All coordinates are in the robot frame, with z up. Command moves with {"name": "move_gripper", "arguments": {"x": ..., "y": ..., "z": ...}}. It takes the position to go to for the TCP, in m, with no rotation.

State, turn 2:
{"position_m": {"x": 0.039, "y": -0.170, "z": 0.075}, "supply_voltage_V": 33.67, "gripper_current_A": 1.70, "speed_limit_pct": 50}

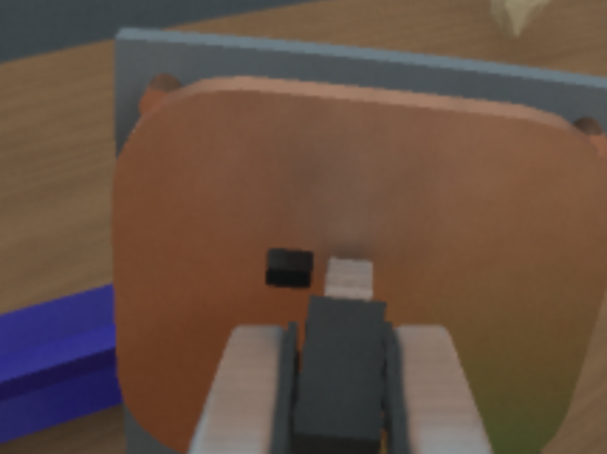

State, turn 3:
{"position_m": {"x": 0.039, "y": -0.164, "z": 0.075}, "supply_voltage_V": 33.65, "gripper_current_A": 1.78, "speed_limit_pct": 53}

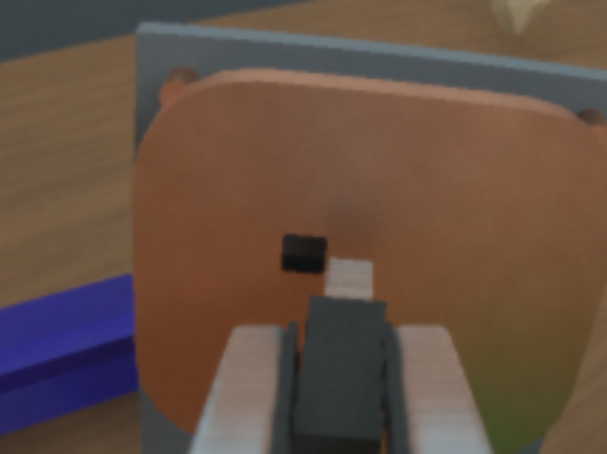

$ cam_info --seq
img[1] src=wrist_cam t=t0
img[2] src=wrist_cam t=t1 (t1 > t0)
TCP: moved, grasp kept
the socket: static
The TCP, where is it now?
{"x": 0.039, "y": -0.164, "z": 0.075}

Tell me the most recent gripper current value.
1.78 A

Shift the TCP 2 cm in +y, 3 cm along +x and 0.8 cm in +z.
{"name": "move_gripper", "arguments": {"x": 0.069, "y": -0.144, "z": 0.083}}

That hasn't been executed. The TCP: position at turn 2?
{"x": 0.039, "y": -0.170, "z": 0.075}
